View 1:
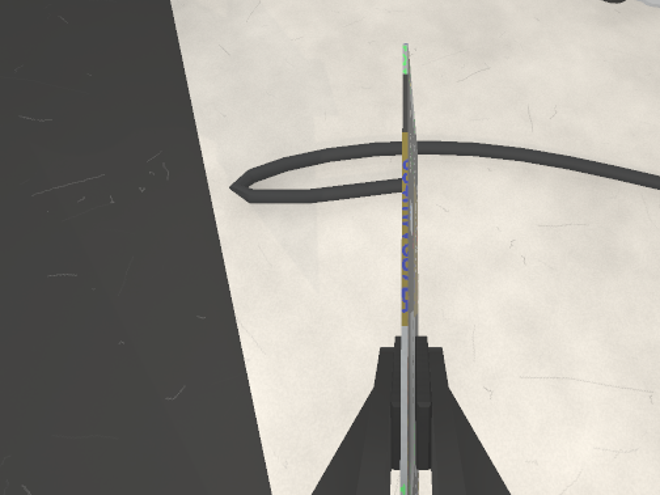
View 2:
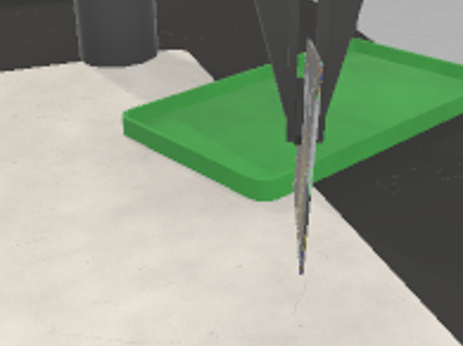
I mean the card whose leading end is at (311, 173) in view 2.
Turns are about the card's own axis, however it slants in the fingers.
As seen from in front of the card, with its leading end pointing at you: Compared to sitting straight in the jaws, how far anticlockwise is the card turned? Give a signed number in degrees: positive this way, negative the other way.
-2
